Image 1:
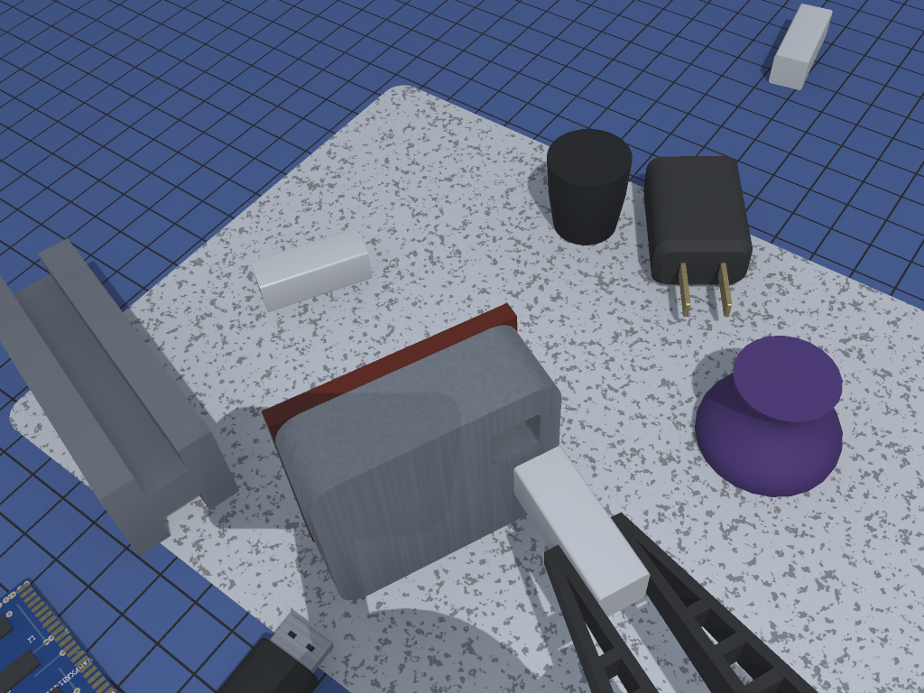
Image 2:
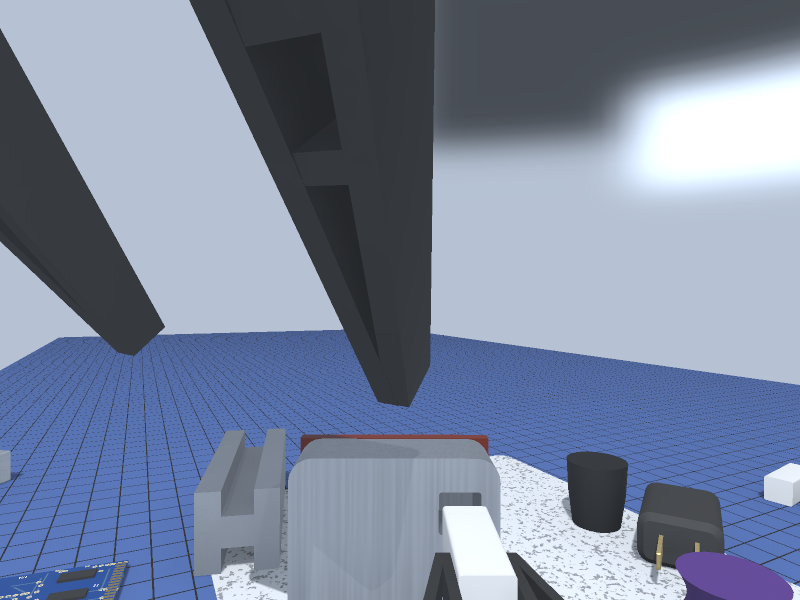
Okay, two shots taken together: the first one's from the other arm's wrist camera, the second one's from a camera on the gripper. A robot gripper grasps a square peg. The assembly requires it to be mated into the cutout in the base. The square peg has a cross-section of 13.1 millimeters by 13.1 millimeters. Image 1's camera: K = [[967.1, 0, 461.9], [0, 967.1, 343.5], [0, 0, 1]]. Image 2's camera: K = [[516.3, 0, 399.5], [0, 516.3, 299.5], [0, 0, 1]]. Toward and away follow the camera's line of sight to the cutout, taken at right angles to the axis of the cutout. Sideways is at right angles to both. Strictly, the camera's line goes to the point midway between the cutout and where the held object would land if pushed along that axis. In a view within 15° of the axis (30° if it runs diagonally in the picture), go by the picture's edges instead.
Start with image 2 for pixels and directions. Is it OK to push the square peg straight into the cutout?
Yes. It's lined up and straight, so slide it straight in.
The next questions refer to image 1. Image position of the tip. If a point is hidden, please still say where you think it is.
(537,470)
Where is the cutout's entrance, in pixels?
(516,439)
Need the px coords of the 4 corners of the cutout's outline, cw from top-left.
(492,436), (540,413), (539,442), (493,464)
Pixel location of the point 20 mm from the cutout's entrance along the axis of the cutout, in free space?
(558,502)
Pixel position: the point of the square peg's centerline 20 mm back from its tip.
(581,536)
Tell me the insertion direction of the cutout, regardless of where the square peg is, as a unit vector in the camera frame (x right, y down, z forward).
[-0.46, -0.69, 0.56]
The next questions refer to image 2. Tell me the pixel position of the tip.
(464,528)
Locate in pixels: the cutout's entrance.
(460,513)
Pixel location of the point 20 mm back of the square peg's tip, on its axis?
(475,564)
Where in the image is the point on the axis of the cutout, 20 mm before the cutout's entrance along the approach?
(469,544)
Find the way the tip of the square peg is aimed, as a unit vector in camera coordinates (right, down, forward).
[-0.01, -0.01, 1.00]
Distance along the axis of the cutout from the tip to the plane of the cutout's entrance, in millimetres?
10 mm
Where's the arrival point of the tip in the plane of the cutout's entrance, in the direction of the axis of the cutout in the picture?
(460,513)
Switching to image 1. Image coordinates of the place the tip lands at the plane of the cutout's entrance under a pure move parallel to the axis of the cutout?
(516,439)
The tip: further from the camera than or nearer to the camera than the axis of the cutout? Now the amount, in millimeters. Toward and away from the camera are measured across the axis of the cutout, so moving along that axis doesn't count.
0 mm
